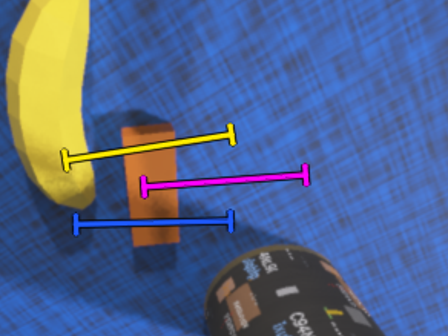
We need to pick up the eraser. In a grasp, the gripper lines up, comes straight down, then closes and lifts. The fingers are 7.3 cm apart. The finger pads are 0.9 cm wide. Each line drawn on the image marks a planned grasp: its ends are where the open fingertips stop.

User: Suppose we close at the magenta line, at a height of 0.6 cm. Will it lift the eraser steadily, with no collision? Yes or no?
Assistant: No
